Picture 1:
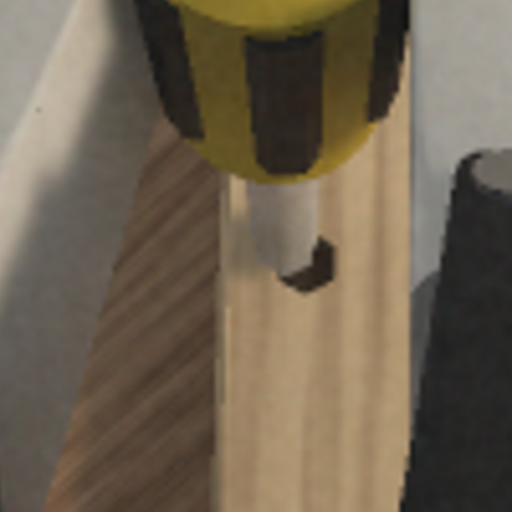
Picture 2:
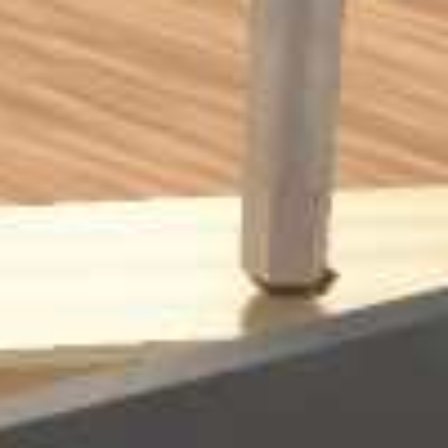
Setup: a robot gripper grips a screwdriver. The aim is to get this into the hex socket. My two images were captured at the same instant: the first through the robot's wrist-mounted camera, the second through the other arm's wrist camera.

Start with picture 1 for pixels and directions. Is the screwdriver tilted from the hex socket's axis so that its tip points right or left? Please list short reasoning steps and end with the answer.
Tip at (286,247)
50 mm back along its center line: (280,147)
If it were straight, that would be at (255,146)
The difference has a component of 25.7 px right
At about 10.0 px/mm, that's 25.7 / 10.0 = 2.6 mm
Its back end leans asin(2.6 / 50) = 3° that way, so its tip points left
So: left
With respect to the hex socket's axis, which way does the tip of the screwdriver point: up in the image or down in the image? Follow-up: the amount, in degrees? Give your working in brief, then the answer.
Tip at (286,247)
50 mm back along its center line: (280,147)
If it were straight, that would be at (255,146)
The difference has a component of 0.7 px down in the image
At about 9.61 px/mm, that's 0.7 / 9.61 = 0.1 mm
Its back end leans asin(0.1 / 50) = 0° that way
So: 0°
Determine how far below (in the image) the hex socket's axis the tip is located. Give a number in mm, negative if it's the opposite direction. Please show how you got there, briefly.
Tip at (286,247), hex socket at (305,262)
Gap along the axis ≈ 2.1 mm
Pushed straight in, it lands at (287,250)
Its miss has a component of 11.2 px up in the image
Scale that way ≈ 7.64 px/mm
Offset = 11.2 / 7.64 = 1.5 mm
So: -1.5
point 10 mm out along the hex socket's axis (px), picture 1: (301,246)
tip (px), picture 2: (282,270)
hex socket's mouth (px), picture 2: (293,276)
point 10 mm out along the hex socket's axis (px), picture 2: (299,178)
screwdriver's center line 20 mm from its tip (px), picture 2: (294,63)
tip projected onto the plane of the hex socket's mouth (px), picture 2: (281,290)
